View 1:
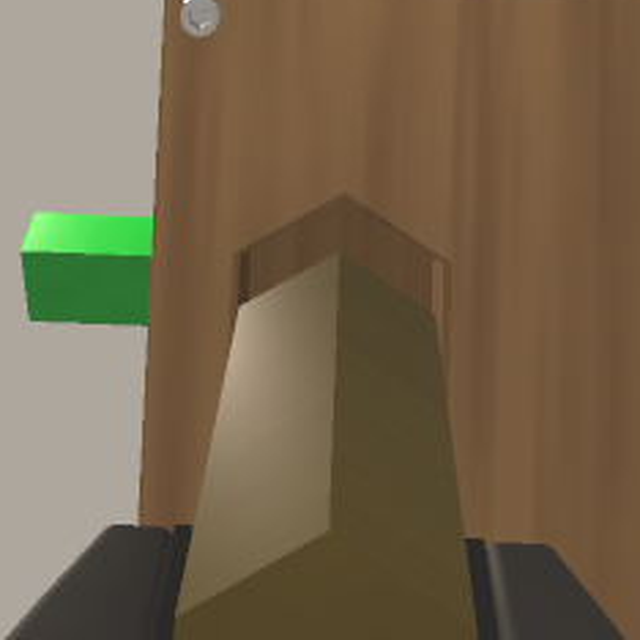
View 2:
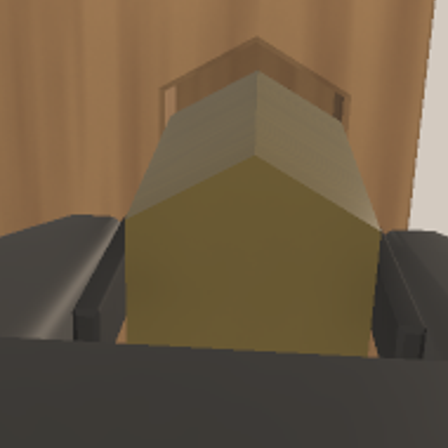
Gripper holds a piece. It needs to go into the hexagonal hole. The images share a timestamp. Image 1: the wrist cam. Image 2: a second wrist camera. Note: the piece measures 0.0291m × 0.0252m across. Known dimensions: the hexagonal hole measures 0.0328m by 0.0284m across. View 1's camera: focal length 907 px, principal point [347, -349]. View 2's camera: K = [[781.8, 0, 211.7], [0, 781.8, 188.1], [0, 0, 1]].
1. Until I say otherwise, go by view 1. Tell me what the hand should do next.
It's lined up and straight, so push it straight in.
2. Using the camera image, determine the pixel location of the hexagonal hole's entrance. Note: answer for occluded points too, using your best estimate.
[339, 326]
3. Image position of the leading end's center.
[335, 371]
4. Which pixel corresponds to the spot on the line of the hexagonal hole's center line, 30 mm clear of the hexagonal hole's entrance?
[334, 513]
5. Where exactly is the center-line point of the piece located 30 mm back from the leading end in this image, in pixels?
[327, 594]
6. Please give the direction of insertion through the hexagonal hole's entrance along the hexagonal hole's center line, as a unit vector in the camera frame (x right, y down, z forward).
[0.01, 0.09, 1.00]
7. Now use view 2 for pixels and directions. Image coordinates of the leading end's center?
[253, 165]
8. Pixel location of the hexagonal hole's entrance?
[252, 145]
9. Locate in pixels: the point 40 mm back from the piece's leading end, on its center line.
[249, 287]
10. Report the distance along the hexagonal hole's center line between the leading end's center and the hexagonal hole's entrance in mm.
9.4 mm
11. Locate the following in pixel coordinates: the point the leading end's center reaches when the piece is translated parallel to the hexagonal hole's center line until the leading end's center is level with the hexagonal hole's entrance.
[254, 147]
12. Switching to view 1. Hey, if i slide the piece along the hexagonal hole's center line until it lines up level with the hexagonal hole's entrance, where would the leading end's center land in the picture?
[336, 323]
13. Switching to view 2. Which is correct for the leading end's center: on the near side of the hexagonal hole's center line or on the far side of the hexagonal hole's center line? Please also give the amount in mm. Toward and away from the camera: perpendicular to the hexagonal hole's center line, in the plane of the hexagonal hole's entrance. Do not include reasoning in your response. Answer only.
far side, 0.4 mm
